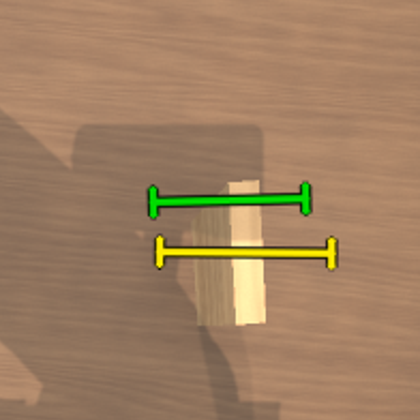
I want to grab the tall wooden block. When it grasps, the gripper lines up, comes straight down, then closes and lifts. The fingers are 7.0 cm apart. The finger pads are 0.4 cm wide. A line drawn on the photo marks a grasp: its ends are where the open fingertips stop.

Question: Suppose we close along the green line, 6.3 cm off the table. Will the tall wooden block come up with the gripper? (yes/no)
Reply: yes
